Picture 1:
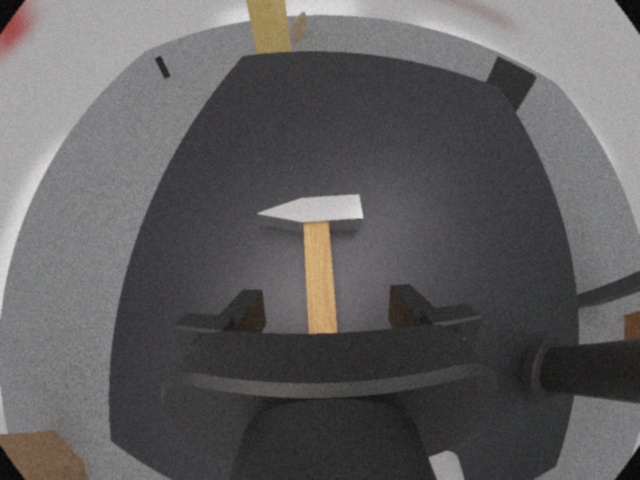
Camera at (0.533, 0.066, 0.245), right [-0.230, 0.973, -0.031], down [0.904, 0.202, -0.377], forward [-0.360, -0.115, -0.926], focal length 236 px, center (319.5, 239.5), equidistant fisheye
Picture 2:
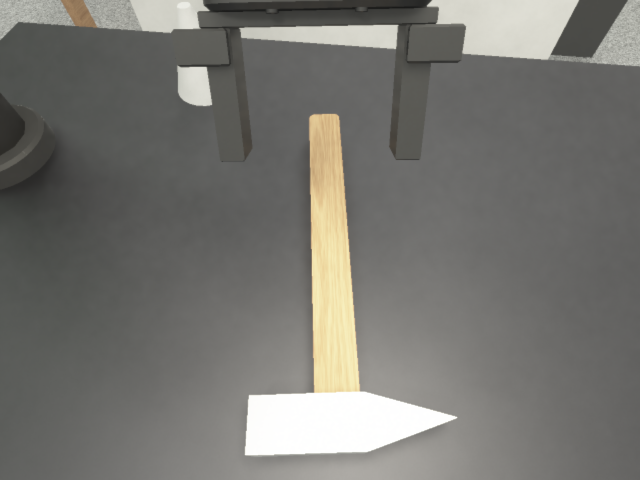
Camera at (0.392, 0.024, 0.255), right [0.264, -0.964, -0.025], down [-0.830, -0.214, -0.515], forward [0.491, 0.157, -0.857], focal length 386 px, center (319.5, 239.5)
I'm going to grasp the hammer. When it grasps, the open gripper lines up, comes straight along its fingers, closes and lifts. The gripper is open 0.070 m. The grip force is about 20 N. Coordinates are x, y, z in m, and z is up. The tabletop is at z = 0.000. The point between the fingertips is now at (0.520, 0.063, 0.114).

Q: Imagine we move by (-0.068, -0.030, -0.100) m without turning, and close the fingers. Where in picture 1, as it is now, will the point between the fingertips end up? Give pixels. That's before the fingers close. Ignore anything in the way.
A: (314, 246)

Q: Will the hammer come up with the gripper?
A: Yes.

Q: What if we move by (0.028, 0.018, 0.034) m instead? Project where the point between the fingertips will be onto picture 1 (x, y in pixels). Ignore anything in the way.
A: (353, 371)

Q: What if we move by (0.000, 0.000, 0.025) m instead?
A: (326, 300)

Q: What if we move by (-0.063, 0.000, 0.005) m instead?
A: (349, 203)

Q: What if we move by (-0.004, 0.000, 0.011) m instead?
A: (328, 295)
